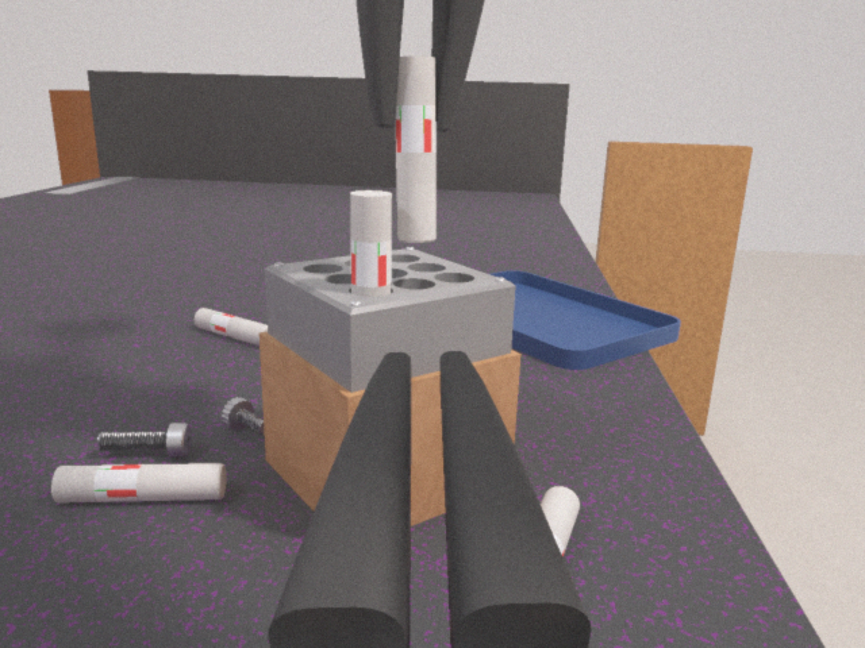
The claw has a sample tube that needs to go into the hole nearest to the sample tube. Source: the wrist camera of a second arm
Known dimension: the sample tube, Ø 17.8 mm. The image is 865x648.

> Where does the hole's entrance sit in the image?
[414, 283]

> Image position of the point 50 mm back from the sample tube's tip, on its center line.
[415, 128]

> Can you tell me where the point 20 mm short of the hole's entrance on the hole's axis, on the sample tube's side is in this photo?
[415, 242]

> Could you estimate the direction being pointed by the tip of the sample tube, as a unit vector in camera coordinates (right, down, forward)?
[0.01, 0.97, 0.25]

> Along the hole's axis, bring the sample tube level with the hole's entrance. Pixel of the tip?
[416, 283]

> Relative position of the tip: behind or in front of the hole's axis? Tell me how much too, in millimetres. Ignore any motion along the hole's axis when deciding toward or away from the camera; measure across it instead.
Can't tell exactly from this view: somewhere between 8.0 mm in front and 3.0 mm behind. I'd look again from closer, or from another side.

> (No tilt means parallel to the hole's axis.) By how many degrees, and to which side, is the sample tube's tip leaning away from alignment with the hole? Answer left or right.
2 degrees, right

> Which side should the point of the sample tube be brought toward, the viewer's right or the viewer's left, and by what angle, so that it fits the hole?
The viewer's left, 2°

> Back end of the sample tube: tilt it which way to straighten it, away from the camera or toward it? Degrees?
Toward the camera, 4°

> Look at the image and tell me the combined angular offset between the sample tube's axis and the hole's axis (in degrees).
5 degrees
